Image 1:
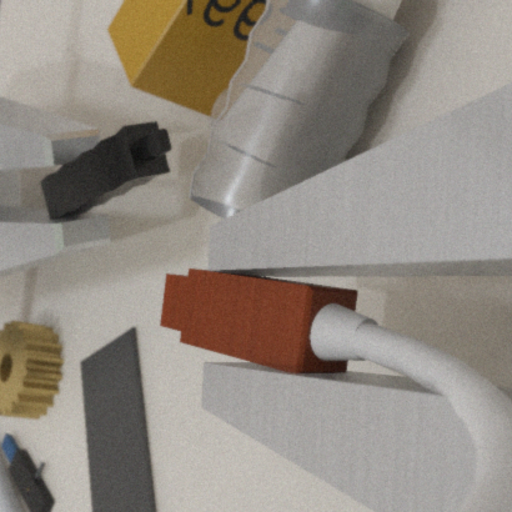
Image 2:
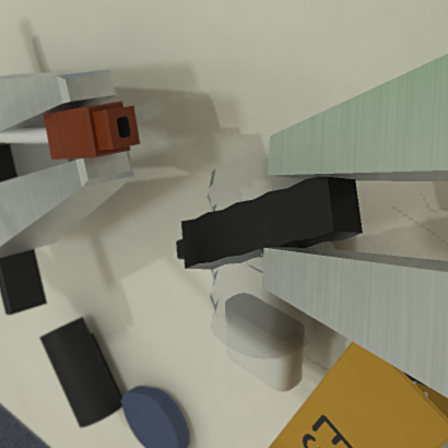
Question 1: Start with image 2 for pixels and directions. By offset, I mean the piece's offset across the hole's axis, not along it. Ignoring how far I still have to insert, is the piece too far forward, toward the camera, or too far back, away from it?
It's too far back.
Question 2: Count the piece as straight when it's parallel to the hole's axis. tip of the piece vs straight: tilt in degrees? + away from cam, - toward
-3°
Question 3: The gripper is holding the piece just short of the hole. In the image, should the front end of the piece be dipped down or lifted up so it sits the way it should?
up
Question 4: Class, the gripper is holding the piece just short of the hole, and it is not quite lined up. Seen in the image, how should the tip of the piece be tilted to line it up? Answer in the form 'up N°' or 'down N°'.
up 15°
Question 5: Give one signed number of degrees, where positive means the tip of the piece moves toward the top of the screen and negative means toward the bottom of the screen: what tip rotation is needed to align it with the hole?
15
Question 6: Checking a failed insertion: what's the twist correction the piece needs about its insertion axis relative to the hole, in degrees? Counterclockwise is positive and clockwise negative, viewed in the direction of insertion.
16°
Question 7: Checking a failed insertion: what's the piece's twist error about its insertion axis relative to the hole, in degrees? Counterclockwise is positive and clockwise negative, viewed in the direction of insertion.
-16°
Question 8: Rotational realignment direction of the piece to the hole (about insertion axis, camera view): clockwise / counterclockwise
counterclockwise
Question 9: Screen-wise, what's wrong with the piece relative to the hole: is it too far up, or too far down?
It's too far down on the screen.
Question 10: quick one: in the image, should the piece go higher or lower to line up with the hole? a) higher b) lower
a
